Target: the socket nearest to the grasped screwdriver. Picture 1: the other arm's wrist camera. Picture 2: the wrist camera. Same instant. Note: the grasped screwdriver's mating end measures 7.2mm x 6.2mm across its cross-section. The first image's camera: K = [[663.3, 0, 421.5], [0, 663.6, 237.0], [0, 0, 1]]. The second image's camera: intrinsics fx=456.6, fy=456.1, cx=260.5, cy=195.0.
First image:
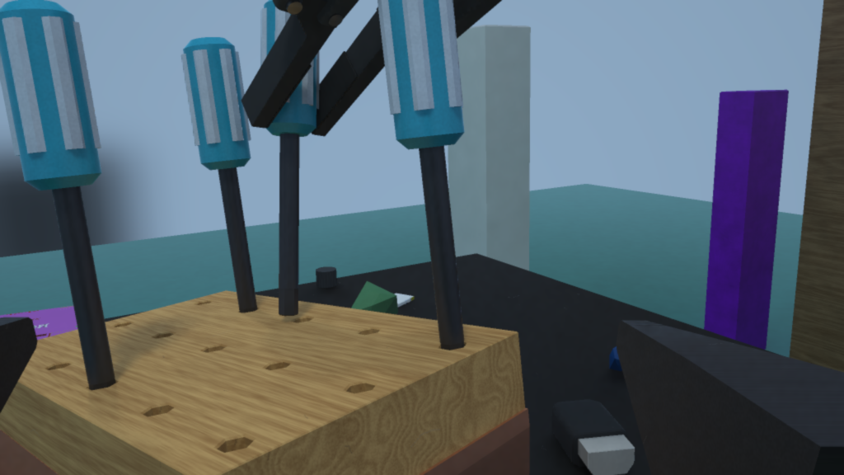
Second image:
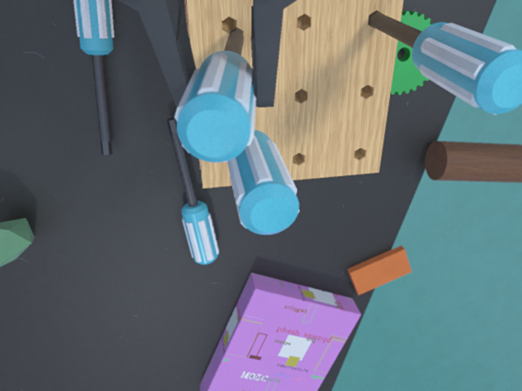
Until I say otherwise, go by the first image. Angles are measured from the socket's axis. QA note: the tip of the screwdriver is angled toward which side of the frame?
Left
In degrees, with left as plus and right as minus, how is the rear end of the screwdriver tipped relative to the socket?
-8°
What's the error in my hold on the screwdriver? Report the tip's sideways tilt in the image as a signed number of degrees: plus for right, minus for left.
-8°
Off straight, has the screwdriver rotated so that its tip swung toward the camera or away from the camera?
Toward the camera
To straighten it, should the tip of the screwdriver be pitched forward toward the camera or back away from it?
The tip should be pitched back away from the camera.
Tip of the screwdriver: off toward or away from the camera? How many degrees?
Toward, 6°
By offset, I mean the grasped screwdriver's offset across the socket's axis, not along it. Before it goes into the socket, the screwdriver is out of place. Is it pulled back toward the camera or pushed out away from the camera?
Pushed out
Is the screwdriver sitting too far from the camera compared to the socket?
Yes
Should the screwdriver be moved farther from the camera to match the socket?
No
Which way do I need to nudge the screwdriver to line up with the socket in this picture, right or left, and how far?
Right, 5 mm
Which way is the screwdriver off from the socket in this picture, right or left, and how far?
Left, 5 mm
